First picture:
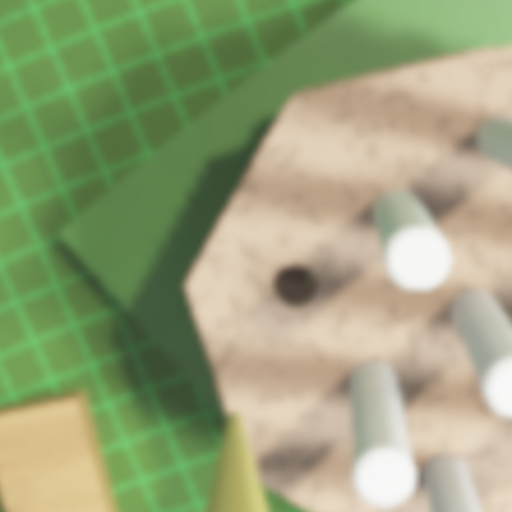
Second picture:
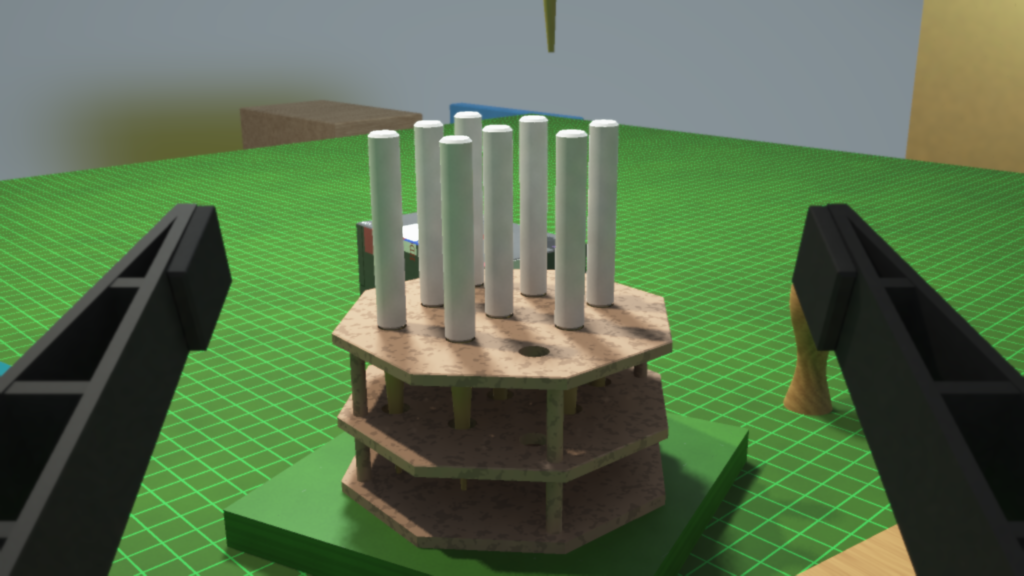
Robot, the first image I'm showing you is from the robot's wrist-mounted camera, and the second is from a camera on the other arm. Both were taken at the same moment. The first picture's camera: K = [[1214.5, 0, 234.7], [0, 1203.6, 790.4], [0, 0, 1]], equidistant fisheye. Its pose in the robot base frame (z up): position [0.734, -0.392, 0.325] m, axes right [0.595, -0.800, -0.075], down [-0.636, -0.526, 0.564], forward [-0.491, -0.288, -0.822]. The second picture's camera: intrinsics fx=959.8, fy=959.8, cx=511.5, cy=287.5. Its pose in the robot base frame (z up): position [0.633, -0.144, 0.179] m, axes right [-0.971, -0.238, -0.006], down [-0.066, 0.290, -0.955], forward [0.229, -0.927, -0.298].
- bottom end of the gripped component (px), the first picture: [235, 417]
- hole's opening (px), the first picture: [294, 285]
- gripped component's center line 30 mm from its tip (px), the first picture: [235, 488]
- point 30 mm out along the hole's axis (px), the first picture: [290, 314]
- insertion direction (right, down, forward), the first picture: [0.07, -0.56, 0.82]
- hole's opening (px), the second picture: [534, 351]
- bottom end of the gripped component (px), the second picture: [551, 52]
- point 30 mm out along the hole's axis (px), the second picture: [534, 257]
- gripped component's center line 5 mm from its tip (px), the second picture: [550, 33]
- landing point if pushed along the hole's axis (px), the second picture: [549, 356]
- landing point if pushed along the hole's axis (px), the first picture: [267, 297]
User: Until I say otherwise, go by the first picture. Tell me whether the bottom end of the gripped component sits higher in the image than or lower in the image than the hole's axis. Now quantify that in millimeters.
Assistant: lower, 3 mm
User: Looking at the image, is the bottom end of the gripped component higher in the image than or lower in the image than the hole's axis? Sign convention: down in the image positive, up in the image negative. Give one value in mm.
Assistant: 3
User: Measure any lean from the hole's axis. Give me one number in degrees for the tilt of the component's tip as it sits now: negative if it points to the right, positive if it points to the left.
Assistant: +4°
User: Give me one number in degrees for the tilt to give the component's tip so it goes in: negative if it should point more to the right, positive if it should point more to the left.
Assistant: -4°
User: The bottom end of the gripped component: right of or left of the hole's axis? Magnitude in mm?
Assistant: left, 6 mm
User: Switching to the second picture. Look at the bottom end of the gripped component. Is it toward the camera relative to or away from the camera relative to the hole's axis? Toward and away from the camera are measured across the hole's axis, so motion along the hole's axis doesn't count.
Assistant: toward
